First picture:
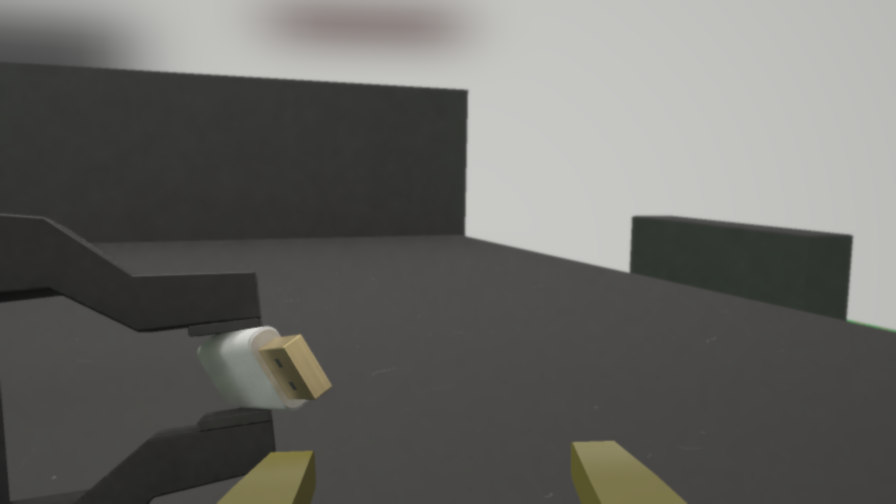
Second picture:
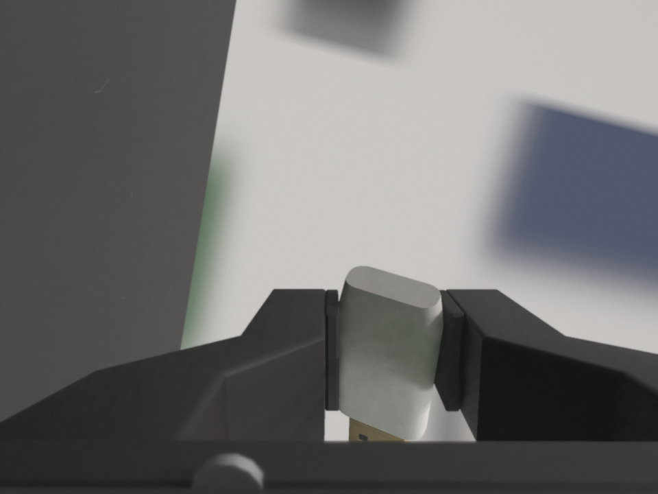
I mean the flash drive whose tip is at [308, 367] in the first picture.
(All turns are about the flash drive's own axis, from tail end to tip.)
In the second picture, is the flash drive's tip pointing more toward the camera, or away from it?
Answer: Away
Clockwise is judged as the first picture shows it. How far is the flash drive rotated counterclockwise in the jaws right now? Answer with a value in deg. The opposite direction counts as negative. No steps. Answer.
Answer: +26
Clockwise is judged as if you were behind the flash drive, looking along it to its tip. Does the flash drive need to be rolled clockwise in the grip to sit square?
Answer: No
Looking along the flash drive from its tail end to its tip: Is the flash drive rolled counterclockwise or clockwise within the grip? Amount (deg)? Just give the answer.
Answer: Clockwise, 26°
